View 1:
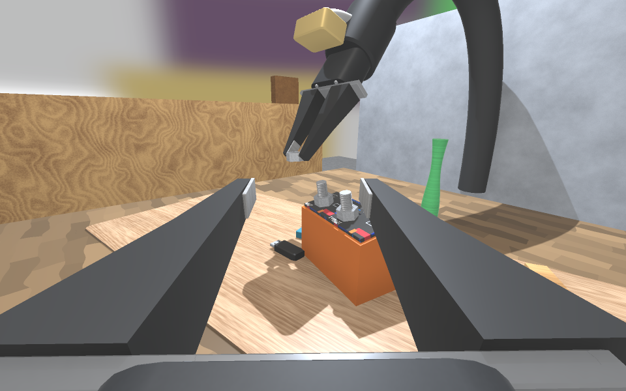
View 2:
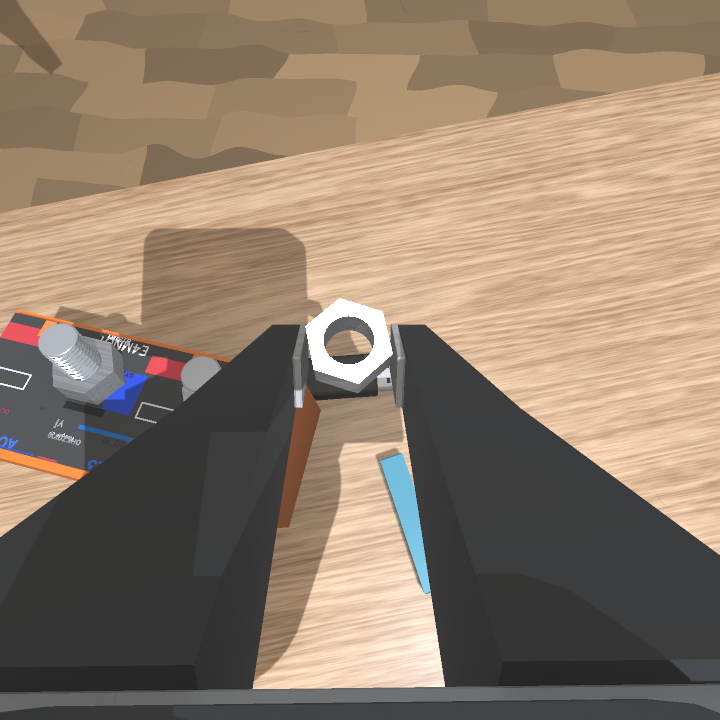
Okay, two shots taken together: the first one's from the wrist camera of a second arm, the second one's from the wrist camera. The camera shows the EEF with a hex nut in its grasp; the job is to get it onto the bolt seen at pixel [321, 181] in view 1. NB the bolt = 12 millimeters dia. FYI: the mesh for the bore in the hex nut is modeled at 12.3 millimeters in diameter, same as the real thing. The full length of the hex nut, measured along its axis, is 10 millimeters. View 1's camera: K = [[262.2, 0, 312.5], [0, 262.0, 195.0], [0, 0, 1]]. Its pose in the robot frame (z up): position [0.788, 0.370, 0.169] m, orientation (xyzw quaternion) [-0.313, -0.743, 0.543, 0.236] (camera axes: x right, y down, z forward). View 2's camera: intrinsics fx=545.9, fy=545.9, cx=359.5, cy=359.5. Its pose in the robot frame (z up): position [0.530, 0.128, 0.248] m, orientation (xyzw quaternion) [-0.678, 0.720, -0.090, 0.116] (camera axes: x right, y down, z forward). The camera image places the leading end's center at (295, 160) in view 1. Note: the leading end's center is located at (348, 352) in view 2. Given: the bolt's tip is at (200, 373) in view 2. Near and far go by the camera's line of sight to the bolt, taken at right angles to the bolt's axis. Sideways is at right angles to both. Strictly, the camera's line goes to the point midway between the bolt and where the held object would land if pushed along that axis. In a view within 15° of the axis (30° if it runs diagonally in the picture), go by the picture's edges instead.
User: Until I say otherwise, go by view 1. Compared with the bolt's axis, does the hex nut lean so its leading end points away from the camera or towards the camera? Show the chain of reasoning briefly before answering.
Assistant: If it were straight, the hex nut would be seen about 76° from end-on
It's seen about 83° from end-on
Its rear end leans 83 - 76 = 7° away from the camera, so its leading end points towards the camera
Final answer: towards

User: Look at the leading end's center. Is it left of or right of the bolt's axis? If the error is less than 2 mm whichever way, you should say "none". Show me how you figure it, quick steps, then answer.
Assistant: Leading end at (295, 160), bolt at (321, 181)
Gap along the axis ≈ 19.3 mm
Pushed straight on, it lands at (298, 175)
Its miss has a component of 21.7 px left
Scale that way ≈ 0.84 px/mm
Offset = 21.7 / 0.84 = 25.8 mm
Final answer: left

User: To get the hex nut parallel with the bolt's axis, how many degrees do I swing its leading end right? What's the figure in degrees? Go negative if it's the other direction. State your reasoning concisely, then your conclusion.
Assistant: Leading end at (295, 160)
10 mm back along its center line: (295, 152)
If it were straight, that would be at (294, 152)
The difference has a component of 1.0 px right
At about 0.83 px/mm, that's 1.0 / 0.83 = 1.2 mm
Its rear end leans asin(1.2 / 10) = 7° that way, so its leading end points left
Final answer: 7

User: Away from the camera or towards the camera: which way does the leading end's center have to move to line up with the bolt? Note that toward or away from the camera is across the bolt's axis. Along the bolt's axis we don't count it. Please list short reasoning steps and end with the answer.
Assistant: View 1: leading end at (295, 160), bolt at (321, 181)
View 2: leading end at (348, 352), bolt at (200, 373)
Let g be the gap along the axis, d the offset away from view 1's camera, and s the offset to the right in view 1
s ≈ -25.7 mm
In view 1 it looks 29.6 mm out along the axis: 0.94 g + 0.33 d + 0.02 s = 29.6
In view 2 it looks -14.5 mm out along the axis: 0.5 g - 0.84 d - 0.23 s = -14.5
Solving: g = 19.4 mm, d = 35.9 mm
Final answer: towards
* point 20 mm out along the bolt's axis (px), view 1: (318, 164)
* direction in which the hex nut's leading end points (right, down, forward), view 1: [0.03, 0.97, 0.25]
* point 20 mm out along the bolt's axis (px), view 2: (179, 340)
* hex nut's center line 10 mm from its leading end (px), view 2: (348, 340)
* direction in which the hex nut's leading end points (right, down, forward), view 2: [-0.02, 0.29, 0.96]
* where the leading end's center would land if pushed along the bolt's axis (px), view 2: (350, 383)

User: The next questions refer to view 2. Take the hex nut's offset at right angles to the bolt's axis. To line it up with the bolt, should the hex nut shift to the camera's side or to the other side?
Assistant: the other side
